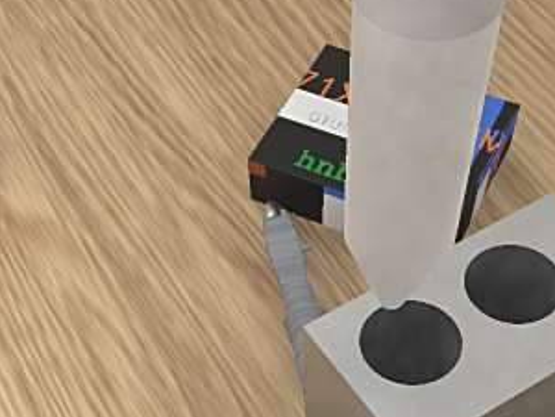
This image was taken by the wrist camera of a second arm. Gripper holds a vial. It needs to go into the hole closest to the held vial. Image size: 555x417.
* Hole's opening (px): (410, 341)
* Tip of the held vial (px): (391, 299)
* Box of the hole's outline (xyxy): [359, 300, 462, 385]
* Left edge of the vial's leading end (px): (378, 297)
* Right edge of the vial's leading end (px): (403, 301)
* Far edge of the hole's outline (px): (416, 300)
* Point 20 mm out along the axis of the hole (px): (421, 277)
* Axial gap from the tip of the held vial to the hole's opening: 9.3 mm
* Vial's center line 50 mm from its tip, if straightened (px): (419, 79)
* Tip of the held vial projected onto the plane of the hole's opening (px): (387, 327)
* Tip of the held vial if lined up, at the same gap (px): (415, 313)
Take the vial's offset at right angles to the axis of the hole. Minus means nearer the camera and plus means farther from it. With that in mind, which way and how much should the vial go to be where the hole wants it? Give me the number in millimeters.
-2.9 mm
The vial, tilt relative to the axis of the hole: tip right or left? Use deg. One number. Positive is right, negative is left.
0
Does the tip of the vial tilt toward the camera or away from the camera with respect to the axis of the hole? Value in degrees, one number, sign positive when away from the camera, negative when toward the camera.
0
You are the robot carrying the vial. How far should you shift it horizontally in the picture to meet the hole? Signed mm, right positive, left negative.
+5.5 mm
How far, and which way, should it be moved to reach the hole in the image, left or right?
5.5 mm right
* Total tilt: 0°
